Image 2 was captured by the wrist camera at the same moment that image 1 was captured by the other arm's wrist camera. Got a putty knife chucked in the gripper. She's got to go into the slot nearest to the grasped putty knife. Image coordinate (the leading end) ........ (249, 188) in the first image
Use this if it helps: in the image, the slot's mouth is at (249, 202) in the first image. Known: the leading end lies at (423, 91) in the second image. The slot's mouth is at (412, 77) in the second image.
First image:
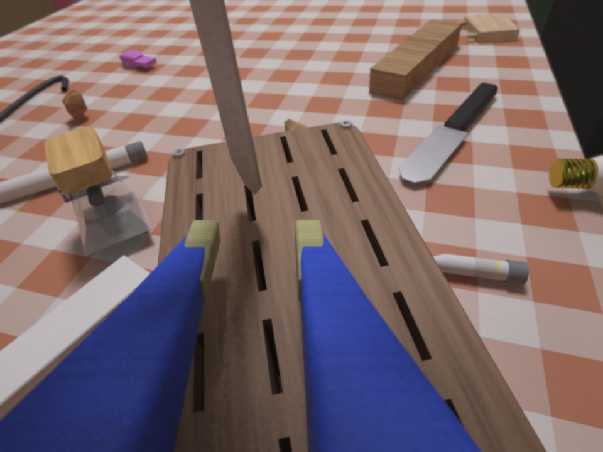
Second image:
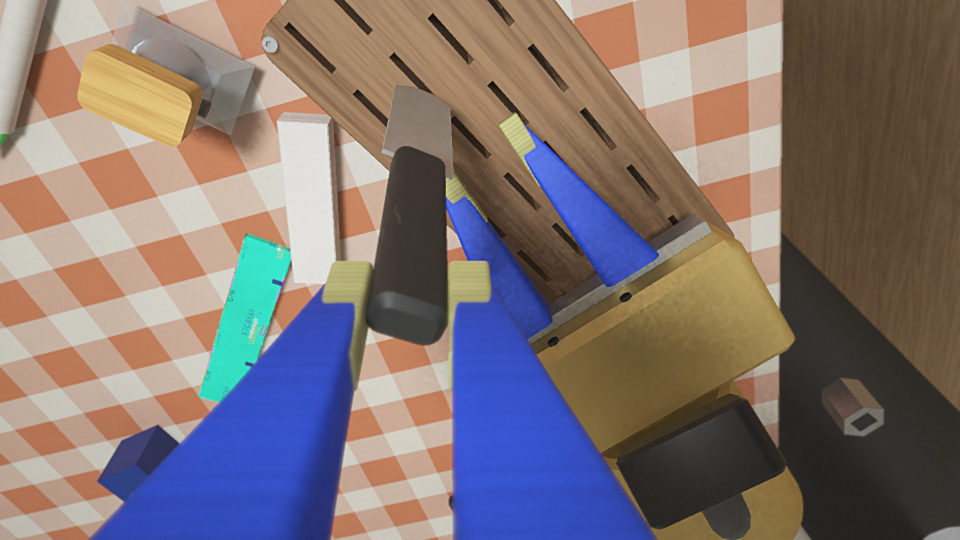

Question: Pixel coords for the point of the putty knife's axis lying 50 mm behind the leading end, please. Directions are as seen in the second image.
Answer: (419, 140)
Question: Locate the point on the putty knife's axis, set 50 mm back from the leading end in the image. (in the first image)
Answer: (218, 56)
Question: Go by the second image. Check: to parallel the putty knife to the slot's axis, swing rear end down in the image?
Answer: No
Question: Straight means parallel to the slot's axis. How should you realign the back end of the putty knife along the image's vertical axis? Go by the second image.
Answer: Tilt it up
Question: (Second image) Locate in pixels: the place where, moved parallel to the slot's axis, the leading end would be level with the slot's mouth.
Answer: (424, 84)
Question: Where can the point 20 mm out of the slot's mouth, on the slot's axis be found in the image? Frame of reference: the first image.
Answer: (240, 162)
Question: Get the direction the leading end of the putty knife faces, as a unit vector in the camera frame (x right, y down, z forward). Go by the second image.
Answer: [-0.06, -0.56, 0.83]
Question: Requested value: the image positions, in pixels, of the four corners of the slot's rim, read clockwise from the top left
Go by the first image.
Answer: (244, 185), (250, 184), (256, 220), (248, 221)
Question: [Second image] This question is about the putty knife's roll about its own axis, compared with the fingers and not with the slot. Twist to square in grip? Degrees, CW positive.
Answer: -23°
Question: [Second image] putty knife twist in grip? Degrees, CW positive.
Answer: +23°
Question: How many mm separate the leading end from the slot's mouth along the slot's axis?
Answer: 10.7 mm
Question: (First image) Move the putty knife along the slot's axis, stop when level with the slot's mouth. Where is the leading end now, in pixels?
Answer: (254, 209)
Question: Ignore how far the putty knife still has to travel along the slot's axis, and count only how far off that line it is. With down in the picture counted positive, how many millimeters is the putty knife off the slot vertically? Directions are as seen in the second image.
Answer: 2.7 mm
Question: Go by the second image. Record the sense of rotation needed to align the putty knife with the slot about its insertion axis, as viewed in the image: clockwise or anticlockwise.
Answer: clockwise
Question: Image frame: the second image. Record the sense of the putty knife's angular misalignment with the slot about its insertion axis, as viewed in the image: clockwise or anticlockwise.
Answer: anticlockwise
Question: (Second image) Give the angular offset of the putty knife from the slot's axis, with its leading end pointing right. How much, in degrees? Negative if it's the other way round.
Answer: -1
